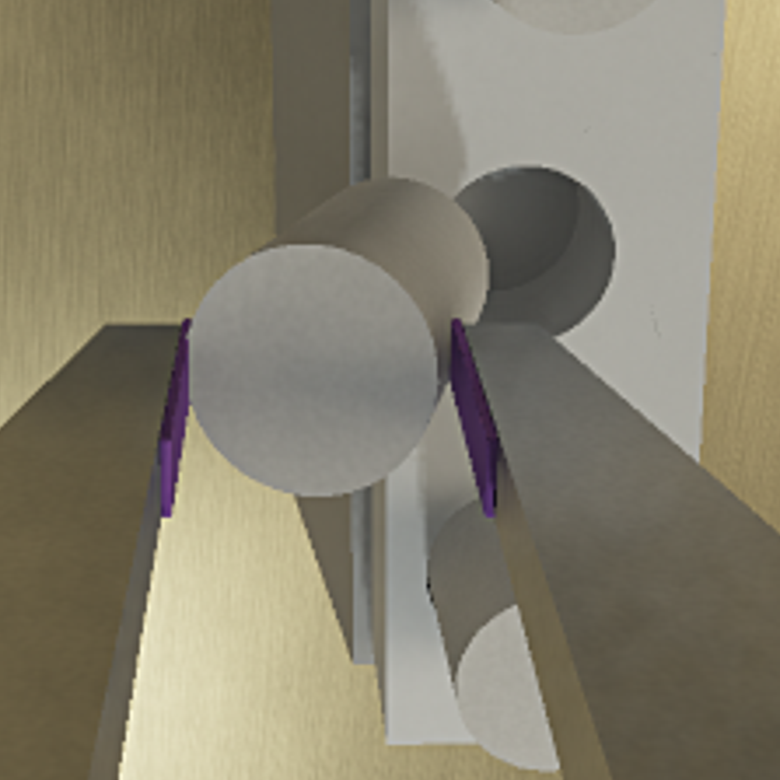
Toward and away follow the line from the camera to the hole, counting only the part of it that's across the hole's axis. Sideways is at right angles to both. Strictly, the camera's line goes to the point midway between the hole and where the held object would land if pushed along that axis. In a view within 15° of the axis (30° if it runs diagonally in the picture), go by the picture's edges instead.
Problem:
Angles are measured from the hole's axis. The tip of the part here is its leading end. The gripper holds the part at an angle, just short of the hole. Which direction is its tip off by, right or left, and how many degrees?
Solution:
Right, 10 degrees
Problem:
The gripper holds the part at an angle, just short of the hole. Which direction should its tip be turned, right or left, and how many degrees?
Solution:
Left, 10 degrees
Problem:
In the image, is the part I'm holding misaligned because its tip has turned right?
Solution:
Yes
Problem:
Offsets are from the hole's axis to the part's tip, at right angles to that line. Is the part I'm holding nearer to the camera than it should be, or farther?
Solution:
It's nearer than it should be.
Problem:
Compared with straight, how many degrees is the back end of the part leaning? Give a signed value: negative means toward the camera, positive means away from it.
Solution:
-12°
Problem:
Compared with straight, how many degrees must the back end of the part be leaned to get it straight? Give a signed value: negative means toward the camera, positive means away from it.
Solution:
+12°
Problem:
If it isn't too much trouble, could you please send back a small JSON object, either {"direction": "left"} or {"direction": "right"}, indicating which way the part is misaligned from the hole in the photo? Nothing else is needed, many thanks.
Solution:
{"direction": "left"}
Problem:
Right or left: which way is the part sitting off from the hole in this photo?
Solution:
left
